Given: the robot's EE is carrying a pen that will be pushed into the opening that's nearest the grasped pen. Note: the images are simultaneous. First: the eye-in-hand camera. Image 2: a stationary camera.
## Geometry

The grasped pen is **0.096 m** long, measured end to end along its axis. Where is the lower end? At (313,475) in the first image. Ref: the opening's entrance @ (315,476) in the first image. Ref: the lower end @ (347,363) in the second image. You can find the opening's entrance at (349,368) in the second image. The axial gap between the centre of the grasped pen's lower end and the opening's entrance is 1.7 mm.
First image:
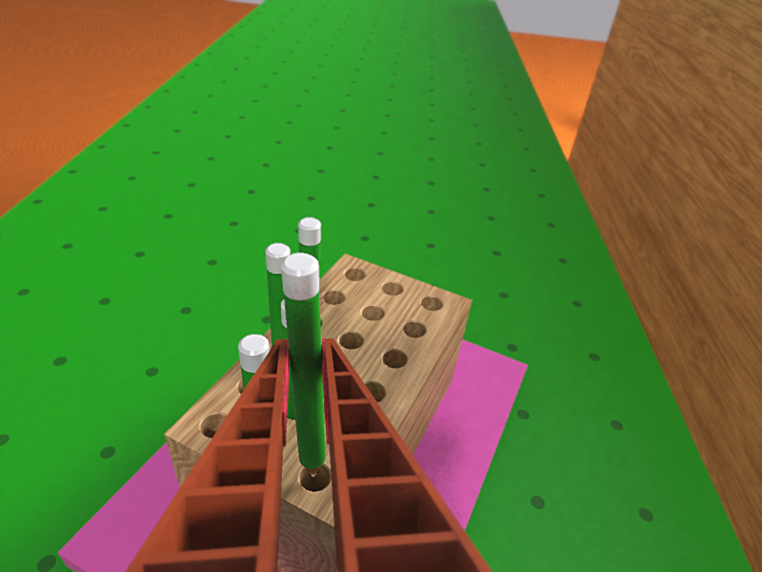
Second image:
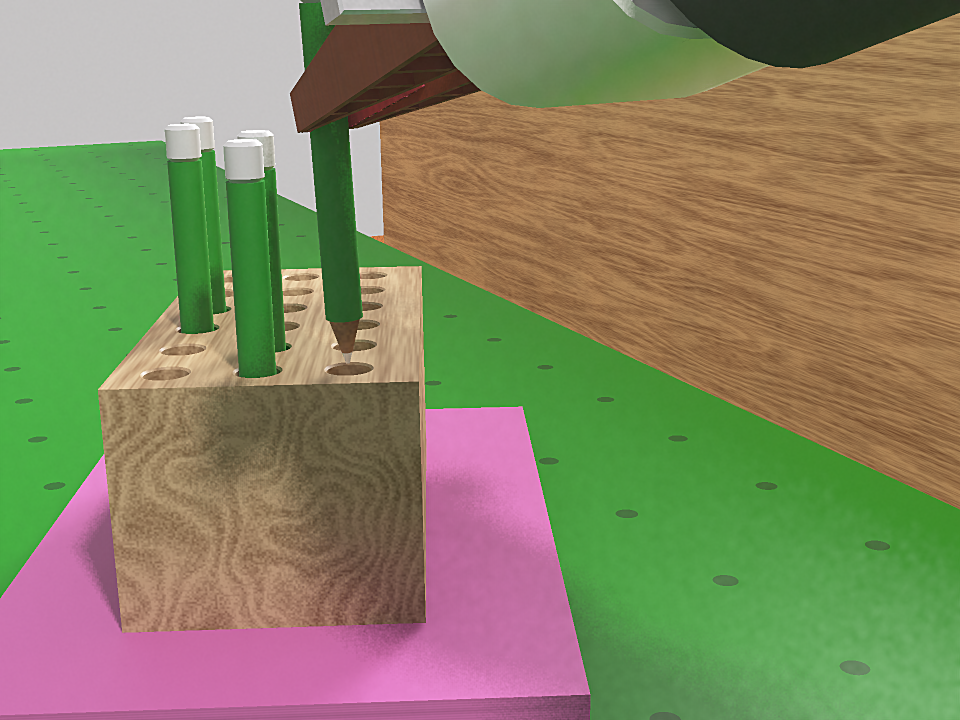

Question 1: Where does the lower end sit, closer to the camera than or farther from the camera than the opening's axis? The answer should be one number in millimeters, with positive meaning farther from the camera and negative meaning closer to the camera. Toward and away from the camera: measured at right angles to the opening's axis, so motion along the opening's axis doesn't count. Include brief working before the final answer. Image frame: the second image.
The second image: lower end at (347,363), opening at (349,368)
The first image: lower end at (313,475), opening at (315,476)
Let g be the gap along the axis, d the offset away from the second image's camera, and s the offset to the right in the second image
s ≈ -0.2 mm
In the second image it looks 1.4 mm out along the axis: 0.96 g + 0.27 d = 1.4
In the first image it looks 0.3 mm out along the axis: 0.52 g + 0.76 d - 0.39 s = 0.3
Solving: g = 1.7 mm, d = -0.9 mm
Answer: -0.9
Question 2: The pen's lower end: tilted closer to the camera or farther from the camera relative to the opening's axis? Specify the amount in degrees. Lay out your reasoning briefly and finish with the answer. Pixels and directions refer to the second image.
If it were straight, the pen would be seen about 74° from end-on
It's seen about 73° from end-on
Its rear end leans 74 - 73 = 1° closer to the camera, so its lower end points farther from the camera
Answer: farther, 1°
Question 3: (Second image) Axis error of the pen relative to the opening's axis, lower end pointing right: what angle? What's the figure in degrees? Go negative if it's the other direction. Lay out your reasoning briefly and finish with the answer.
Lower end at (347,363)
50 mm back along its center line: (331,161)
If it were straight, that would be at (338,160)
The difference has a component of 7.1 px left
At about 4.25 px/mm, that's 7.1 / 4.25 = 1.7 mm
Its rear end leans asin(1.7 / 50) = 2° that way, so its lower end points right
Answer: 2
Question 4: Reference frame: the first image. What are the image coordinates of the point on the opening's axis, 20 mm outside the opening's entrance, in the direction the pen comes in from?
(315,444)
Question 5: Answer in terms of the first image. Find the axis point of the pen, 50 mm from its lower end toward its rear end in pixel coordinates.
(307,384)
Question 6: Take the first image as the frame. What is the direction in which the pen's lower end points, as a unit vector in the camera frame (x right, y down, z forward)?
[-0.04, 0.77, 0.63]
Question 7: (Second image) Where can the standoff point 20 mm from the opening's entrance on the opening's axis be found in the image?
(345,290)
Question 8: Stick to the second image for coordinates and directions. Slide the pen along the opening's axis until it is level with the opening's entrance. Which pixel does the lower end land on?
(348,369)
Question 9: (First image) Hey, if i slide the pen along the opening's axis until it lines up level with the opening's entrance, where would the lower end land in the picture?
(313,478)
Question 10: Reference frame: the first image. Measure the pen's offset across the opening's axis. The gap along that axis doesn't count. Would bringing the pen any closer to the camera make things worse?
Yes
